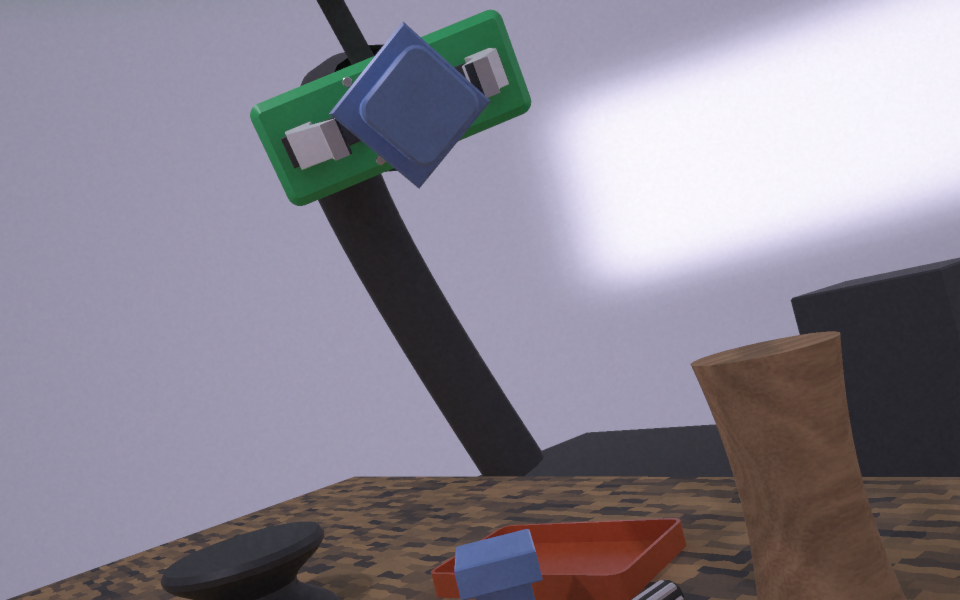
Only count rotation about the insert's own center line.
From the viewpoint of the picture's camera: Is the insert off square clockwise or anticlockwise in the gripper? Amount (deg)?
anticlockwise, 28 degrees
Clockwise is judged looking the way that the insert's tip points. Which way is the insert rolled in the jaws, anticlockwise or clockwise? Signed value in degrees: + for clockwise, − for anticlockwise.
28
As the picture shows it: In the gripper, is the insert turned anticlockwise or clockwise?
anticlockwise
